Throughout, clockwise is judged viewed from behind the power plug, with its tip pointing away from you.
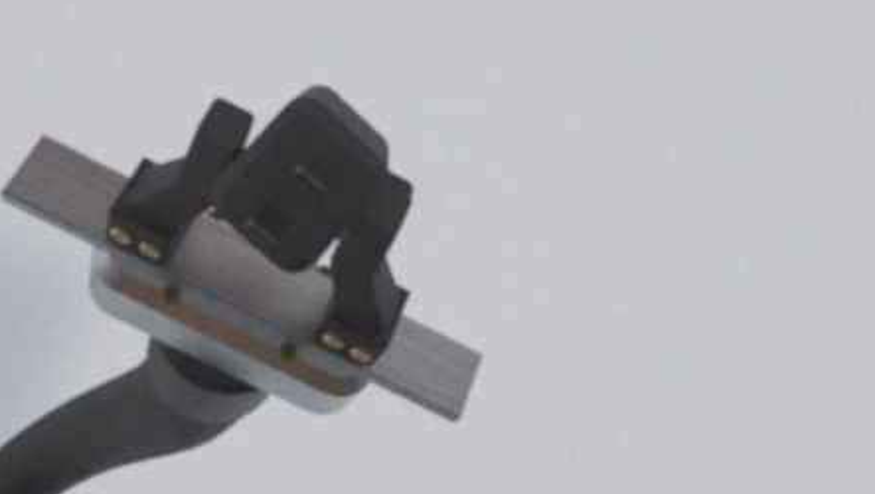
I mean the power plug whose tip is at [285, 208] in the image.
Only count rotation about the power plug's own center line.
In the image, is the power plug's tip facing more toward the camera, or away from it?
Toward
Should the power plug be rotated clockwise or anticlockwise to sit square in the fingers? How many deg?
Clockwise, 16 deg
